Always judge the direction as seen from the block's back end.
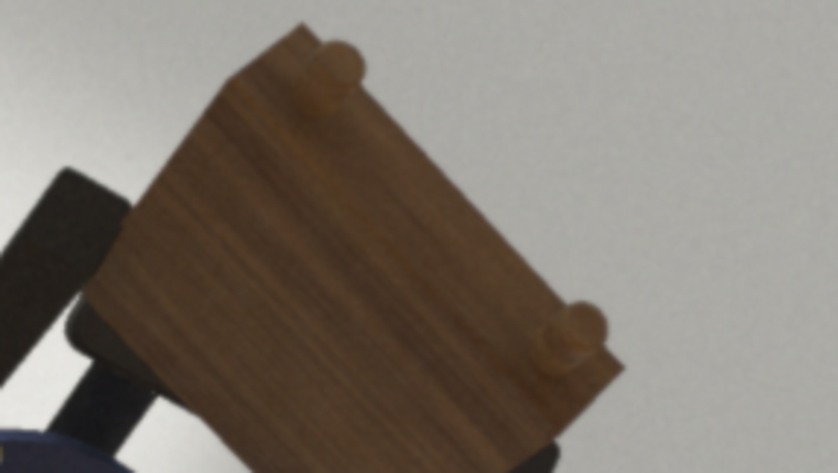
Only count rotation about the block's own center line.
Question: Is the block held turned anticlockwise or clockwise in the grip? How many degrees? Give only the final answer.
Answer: 19° anticlockwise

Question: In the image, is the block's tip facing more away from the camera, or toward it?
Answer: Toward

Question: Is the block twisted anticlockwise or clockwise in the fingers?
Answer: Anticlockwise
